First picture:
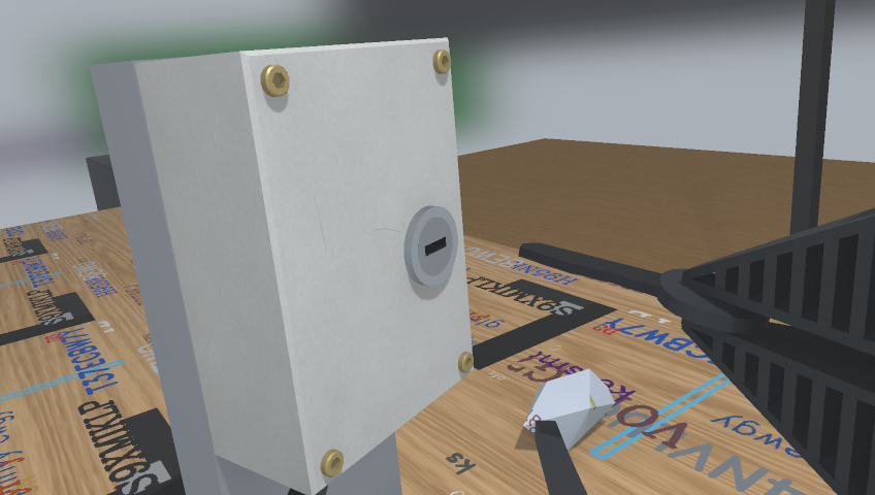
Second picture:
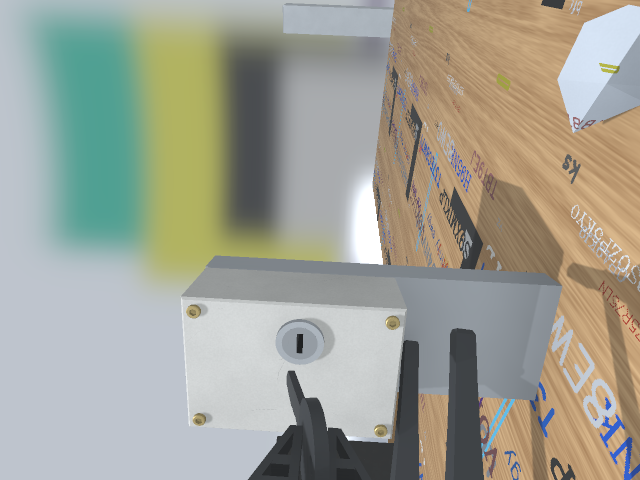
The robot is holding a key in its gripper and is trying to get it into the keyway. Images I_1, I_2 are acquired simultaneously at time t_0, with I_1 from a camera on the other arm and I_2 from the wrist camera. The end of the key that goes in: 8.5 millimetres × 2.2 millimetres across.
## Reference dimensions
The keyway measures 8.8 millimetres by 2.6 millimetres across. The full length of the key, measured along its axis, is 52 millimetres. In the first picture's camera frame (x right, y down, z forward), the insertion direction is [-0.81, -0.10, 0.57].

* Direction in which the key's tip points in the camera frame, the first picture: [-0.93, -0.25, 0.29]
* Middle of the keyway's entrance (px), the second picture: (299, 343)

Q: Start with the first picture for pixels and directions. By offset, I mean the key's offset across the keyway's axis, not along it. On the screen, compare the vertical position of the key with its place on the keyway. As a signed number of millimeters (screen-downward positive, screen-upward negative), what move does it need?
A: +2 mm

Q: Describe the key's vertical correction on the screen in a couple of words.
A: Move it down
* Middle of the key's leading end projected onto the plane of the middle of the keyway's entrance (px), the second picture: (295, 342)
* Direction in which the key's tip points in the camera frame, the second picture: [-0.21, -0.05, 0.98]

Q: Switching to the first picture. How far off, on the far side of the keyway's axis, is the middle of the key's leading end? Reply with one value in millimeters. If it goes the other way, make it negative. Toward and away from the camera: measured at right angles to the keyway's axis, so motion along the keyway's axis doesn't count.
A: 0
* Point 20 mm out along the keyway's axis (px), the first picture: (507, 254)
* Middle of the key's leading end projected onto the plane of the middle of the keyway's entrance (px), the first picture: (435, 240)
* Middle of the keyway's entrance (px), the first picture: (435, 246)
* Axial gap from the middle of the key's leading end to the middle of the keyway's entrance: 23 mm
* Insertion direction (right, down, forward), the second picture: [0.03, -0.29, 0.96]
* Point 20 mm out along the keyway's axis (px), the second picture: (294, 374)

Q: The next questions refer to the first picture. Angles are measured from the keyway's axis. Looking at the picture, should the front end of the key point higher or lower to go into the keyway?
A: lower

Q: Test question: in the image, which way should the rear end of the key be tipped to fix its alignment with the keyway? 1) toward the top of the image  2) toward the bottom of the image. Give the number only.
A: 1

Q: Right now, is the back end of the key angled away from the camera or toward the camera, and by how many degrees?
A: Away from the camera, 18 degrees

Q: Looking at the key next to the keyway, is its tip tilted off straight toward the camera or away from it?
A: Its tip is tilted off toward the camera.
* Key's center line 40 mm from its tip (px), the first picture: (706, 297)
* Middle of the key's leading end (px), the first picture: (520, 249)
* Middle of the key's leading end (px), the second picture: (289, 379)
